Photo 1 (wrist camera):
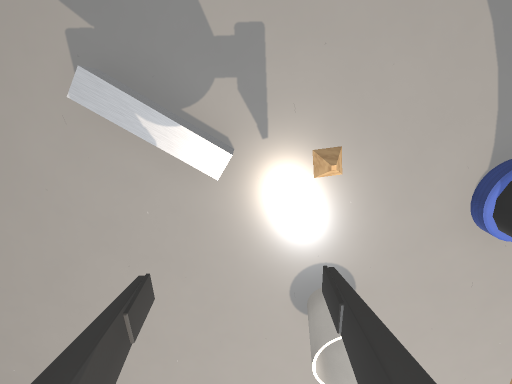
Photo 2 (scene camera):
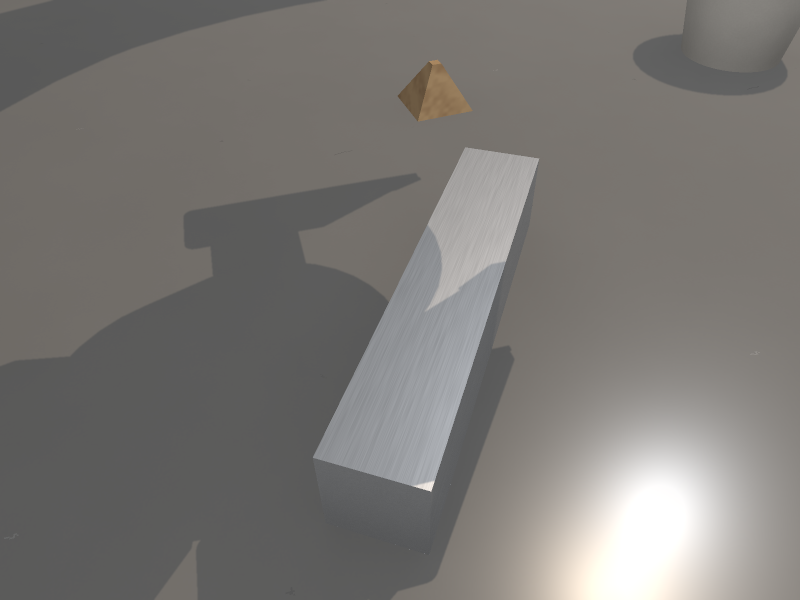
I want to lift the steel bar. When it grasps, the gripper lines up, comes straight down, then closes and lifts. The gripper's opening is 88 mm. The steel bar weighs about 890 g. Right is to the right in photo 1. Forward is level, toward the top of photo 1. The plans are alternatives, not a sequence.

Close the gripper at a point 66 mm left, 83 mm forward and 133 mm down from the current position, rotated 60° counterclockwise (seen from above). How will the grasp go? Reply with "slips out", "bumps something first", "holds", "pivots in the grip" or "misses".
holds

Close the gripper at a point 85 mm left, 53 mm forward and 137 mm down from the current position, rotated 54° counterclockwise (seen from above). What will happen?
It's held firmly, and lifts cleanly.

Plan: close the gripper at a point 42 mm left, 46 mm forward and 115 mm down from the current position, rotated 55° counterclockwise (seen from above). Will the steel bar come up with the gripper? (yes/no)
no

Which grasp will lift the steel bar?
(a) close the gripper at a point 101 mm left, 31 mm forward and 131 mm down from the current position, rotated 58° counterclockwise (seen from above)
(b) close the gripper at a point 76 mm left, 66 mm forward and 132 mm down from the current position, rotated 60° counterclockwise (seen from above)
(b)

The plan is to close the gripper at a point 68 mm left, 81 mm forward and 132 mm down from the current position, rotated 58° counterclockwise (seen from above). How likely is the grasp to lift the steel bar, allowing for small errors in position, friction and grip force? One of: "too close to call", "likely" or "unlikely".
likely

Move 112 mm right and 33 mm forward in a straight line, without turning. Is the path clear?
Yes

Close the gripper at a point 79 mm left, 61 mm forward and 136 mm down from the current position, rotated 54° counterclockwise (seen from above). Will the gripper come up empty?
No

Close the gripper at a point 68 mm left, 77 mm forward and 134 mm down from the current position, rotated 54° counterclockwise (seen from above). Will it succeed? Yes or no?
Yes
